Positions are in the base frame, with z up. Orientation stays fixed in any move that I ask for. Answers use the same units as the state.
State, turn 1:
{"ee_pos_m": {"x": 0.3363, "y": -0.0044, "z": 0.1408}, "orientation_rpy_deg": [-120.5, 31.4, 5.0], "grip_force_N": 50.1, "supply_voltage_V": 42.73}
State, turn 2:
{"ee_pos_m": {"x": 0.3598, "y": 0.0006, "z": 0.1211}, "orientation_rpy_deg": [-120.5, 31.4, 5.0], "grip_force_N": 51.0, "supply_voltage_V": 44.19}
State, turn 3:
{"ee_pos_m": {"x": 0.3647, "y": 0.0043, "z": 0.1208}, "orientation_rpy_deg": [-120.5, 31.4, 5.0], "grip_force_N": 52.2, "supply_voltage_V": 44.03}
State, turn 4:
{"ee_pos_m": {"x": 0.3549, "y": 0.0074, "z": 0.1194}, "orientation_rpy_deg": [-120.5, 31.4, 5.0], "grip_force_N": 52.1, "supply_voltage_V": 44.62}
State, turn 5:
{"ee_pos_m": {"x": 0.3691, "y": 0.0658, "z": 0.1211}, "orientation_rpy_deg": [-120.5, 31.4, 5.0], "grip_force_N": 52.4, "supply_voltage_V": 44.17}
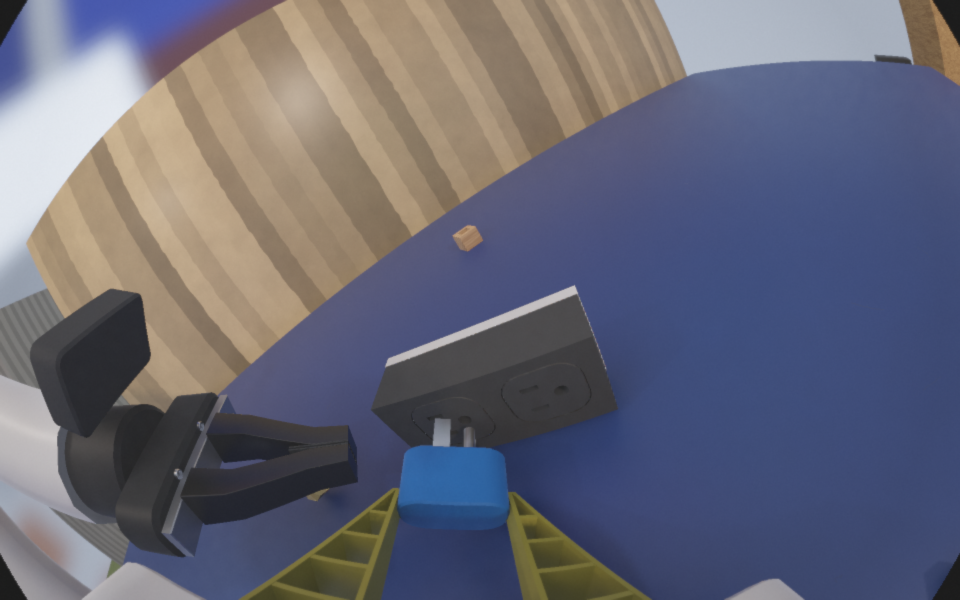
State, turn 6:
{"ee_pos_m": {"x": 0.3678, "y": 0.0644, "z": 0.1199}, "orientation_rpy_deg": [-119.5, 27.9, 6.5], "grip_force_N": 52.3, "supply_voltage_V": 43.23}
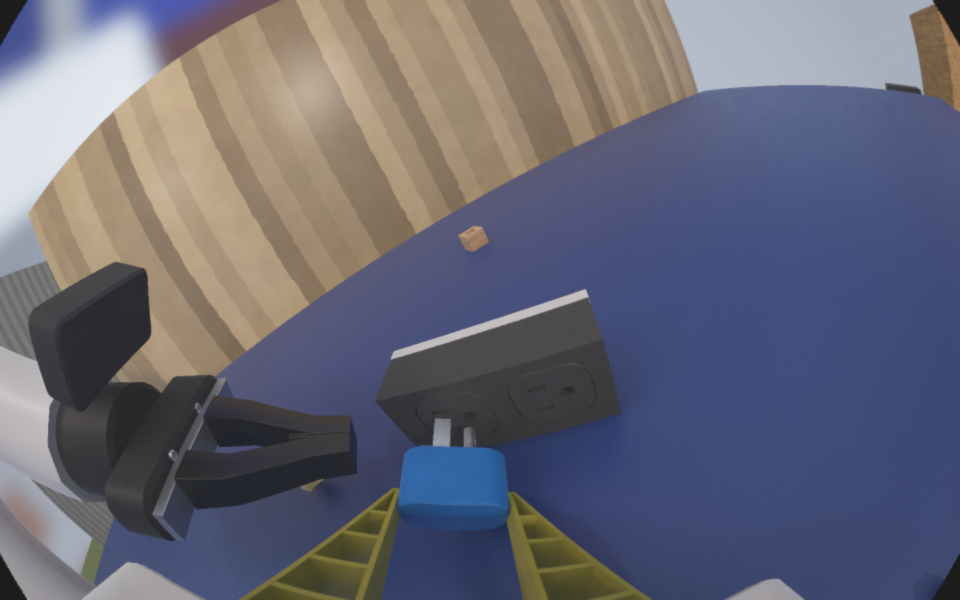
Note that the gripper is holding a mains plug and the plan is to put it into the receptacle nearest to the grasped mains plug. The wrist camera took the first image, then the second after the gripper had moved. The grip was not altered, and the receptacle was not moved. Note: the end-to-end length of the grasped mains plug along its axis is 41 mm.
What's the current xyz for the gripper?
{"x": 0.3678, "y": 0.0644, "z": 0.1199}
